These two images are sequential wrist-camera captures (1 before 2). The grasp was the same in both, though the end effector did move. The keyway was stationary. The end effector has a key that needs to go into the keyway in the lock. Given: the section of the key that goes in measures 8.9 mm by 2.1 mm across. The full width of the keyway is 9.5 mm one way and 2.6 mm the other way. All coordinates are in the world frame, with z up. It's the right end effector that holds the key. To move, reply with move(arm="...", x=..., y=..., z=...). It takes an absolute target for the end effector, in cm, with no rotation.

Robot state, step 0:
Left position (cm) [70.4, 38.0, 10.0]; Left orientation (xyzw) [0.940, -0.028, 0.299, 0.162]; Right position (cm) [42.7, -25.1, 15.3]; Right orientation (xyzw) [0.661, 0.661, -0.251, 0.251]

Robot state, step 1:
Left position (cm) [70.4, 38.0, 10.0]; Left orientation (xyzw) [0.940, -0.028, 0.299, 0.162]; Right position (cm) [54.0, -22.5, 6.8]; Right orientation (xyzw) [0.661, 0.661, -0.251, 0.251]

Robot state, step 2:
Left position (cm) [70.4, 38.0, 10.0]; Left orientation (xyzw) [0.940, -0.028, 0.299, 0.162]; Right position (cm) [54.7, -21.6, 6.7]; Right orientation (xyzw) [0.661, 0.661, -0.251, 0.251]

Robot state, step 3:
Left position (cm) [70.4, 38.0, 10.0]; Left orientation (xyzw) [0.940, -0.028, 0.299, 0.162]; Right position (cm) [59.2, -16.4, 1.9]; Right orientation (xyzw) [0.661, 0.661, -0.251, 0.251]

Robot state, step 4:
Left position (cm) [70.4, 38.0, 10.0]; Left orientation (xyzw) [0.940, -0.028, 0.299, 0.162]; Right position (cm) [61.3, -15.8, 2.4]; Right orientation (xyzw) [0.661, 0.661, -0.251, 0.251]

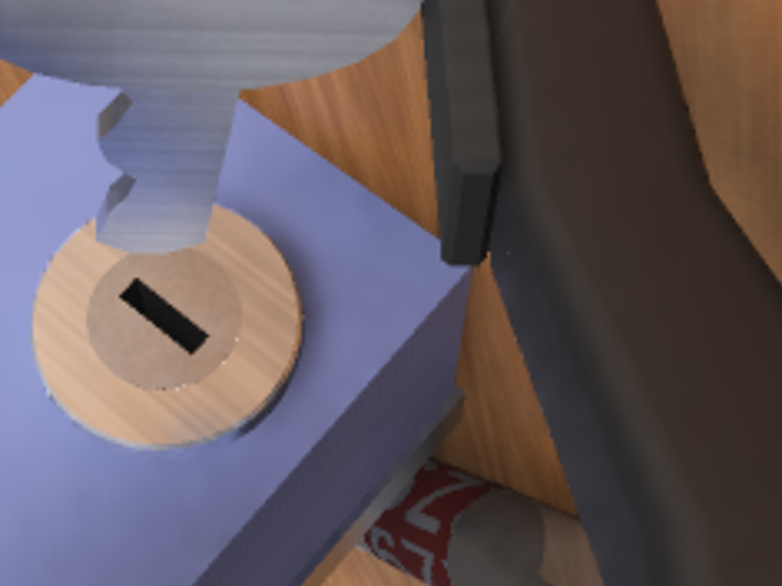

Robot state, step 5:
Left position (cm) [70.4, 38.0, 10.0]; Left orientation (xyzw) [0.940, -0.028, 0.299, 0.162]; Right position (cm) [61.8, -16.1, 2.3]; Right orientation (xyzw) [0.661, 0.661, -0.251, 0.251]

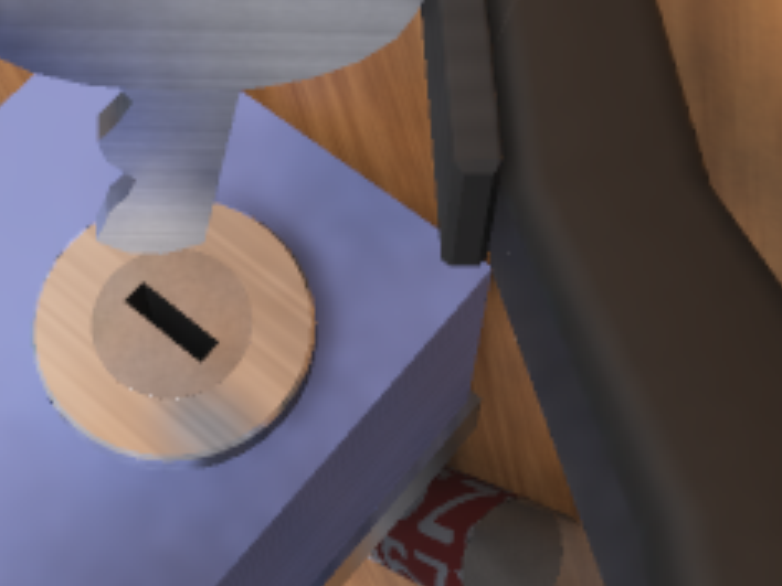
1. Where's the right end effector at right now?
[61.8, -16.1, 2.3]
